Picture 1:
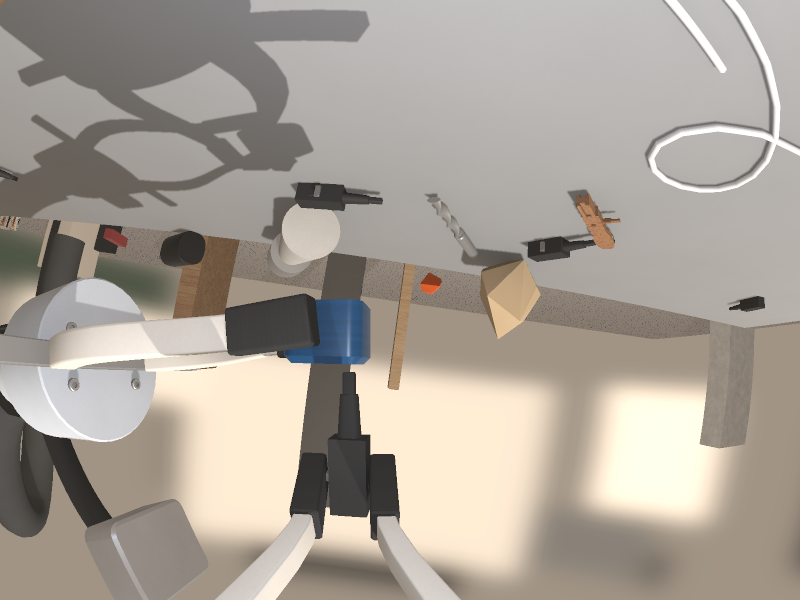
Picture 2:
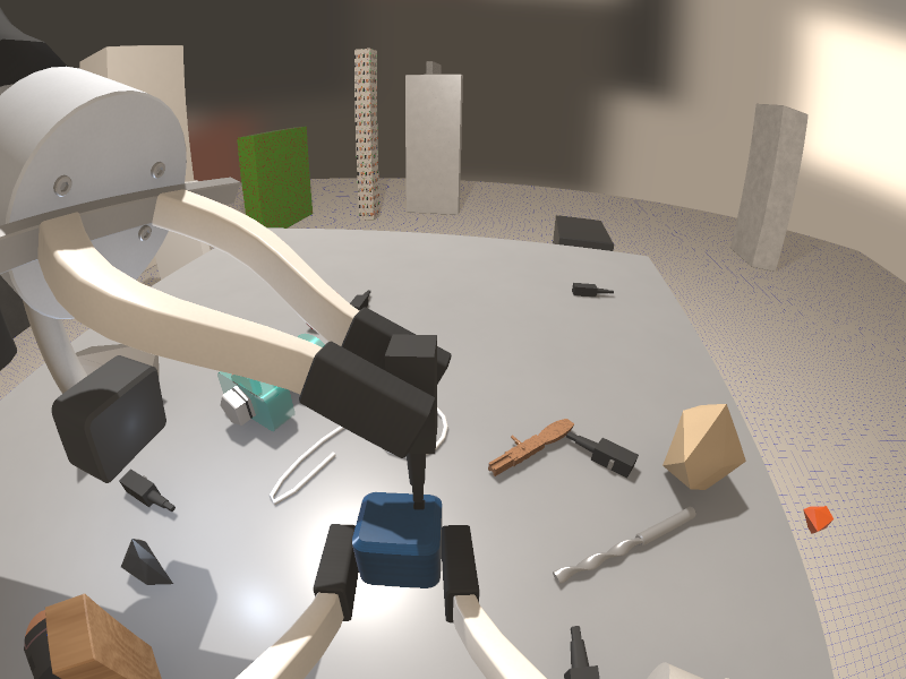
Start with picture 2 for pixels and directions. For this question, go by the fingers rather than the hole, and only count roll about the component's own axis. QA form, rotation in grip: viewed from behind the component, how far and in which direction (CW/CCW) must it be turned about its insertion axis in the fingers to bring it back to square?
7° CW
